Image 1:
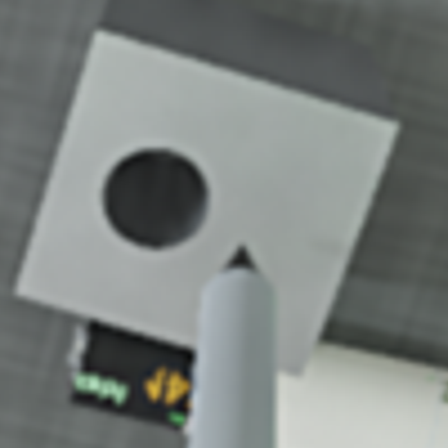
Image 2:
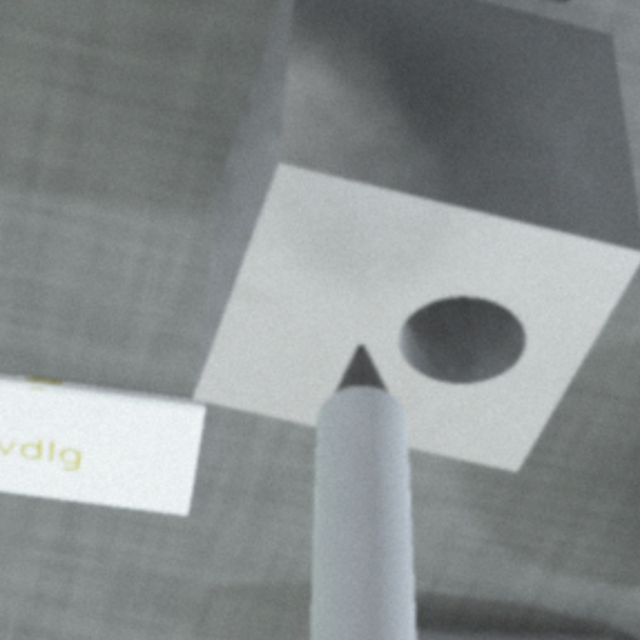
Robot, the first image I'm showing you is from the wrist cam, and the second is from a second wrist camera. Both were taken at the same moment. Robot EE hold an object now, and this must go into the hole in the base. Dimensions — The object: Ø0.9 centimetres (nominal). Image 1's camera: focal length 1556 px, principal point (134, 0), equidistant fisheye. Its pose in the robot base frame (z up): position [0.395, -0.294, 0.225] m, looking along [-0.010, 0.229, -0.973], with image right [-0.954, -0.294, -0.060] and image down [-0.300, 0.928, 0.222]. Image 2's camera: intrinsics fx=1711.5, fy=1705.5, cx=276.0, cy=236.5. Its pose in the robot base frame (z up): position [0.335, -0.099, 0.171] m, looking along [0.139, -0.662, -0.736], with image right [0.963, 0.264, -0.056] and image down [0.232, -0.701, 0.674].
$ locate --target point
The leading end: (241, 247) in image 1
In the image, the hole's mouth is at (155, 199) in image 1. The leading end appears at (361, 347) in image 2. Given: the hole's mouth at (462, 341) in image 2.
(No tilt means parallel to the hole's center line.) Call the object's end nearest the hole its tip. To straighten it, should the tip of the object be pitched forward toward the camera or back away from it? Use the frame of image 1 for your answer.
The tip should be pitched back away from the camera.
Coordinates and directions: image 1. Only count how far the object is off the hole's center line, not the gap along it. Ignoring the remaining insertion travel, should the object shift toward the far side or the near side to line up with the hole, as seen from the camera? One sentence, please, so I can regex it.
It should shift toward the near side.
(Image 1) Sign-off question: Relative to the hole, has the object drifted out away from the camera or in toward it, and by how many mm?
Out away from the camera, 3.9 mm
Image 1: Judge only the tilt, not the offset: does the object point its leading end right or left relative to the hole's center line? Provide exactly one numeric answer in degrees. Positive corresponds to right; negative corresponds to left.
+1
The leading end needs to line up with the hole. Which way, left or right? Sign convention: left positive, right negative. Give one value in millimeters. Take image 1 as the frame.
+11.2
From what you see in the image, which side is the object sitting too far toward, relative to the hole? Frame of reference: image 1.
The right
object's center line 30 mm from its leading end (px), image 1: (235, 389)
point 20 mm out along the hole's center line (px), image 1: (147, 258)
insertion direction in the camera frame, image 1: [0.06, -0.22, 0.97]
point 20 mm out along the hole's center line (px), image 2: (467, 482)
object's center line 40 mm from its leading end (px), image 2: (362, 625)
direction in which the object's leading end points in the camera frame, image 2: [0.04, -0.55, 0.83]
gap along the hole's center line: 5.4 mm
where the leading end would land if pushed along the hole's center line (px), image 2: (362, 311)
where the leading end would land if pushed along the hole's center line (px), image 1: (241, 232)
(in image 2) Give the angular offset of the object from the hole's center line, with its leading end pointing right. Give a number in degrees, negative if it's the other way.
-2
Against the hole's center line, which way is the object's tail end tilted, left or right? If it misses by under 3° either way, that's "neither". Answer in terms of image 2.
neither
